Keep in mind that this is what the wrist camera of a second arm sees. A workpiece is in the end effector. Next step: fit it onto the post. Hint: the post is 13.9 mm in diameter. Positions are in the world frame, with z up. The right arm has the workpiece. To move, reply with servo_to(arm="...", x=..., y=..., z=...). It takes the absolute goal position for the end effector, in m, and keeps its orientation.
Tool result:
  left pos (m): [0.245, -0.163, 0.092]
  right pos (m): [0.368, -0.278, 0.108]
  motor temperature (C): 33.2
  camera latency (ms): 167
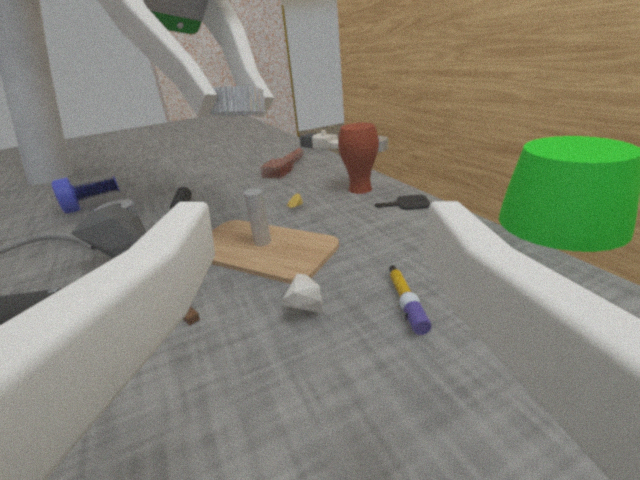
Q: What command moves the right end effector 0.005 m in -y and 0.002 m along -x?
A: servo_to(arm="right", x=0.366, y=-0.283, z=0.108)
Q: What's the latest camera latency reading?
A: 167 ms
